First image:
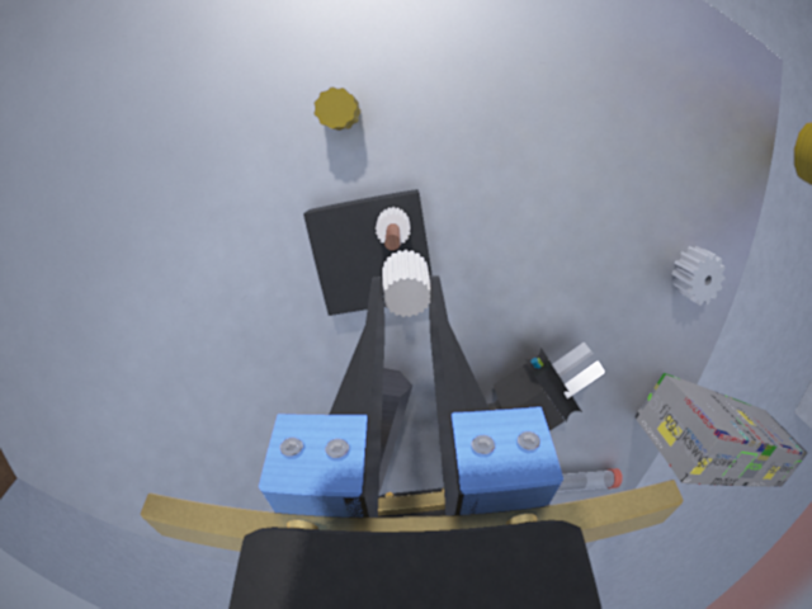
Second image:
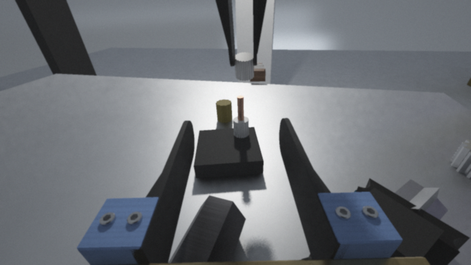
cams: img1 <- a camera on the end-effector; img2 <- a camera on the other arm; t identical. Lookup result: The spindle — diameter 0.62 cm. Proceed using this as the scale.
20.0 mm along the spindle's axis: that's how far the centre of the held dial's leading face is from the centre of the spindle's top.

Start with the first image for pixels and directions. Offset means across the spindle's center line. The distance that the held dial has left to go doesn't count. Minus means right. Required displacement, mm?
4 mm
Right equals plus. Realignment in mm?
-4 mm
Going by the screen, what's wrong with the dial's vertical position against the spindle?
It's low
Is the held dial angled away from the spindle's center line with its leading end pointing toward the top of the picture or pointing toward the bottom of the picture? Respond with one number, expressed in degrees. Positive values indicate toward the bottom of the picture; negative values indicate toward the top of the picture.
-14
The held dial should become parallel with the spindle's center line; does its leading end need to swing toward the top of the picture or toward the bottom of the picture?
Down
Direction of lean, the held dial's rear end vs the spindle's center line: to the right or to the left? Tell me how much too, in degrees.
Right, 1 degree
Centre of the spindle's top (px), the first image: (392, 242)
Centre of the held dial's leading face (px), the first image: (405, 269)
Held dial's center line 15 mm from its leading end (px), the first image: (406, 294)
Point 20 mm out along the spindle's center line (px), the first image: (391, 256)
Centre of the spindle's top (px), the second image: (240, 96)
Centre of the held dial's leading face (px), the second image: (244, 75)
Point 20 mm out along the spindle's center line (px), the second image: (239, 74)
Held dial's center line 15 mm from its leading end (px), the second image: (244, 58)
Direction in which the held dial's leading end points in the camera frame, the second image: [0.04, 0.69, 0.72]
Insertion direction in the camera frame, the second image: [0.04, 0.84, 0.54]
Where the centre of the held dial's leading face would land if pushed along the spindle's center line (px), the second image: (244, 98)
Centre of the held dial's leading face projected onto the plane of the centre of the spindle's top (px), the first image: (404, 254)
